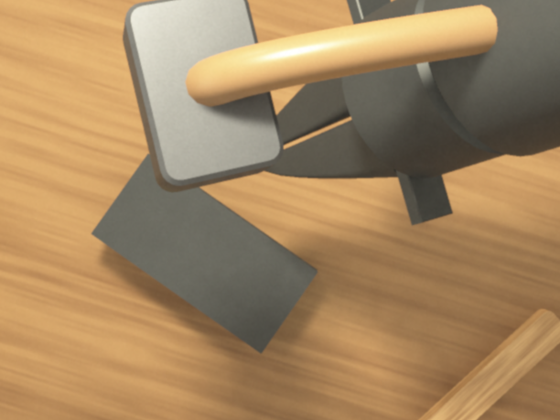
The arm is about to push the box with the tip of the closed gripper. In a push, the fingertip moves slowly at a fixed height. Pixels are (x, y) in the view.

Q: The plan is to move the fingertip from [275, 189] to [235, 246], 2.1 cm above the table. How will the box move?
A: It slides, and turns clockwise by about 15° (seen from above).
